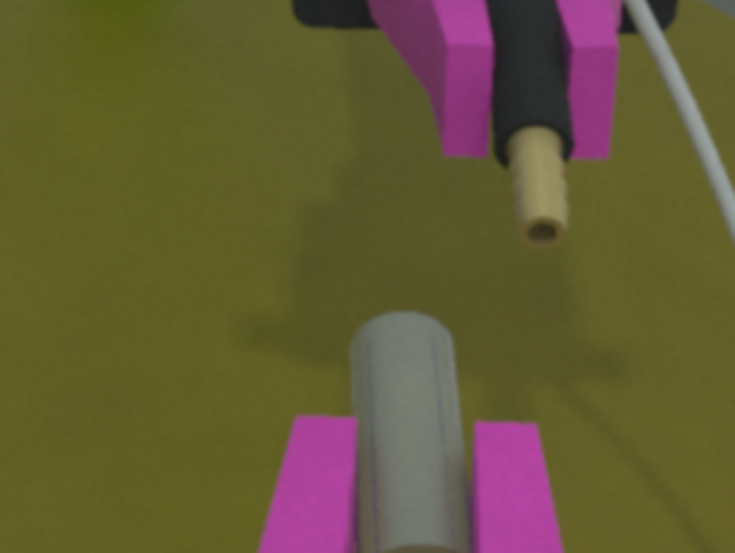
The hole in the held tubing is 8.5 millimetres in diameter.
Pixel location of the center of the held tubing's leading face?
[401, 347]
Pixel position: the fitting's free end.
[542, 233]
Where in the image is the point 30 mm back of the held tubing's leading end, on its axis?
[414, 541]
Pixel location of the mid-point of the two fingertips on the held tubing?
[414, 481]
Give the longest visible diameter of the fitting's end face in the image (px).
46 px
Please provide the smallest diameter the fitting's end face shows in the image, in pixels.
33 px
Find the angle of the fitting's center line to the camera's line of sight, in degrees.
44 degrees
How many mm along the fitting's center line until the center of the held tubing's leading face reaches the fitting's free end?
21 mm
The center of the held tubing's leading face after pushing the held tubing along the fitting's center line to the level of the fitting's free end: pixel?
[402, 231]
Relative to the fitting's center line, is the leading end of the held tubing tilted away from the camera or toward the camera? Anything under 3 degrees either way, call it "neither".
away
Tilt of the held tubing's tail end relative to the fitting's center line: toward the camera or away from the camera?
toward
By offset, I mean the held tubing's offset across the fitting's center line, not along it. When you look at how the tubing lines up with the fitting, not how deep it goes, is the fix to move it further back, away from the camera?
Yes
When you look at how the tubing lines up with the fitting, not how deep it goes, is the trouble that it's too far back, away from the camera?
No
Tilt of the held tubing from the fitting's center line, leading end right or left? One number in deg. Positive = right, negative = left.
-3
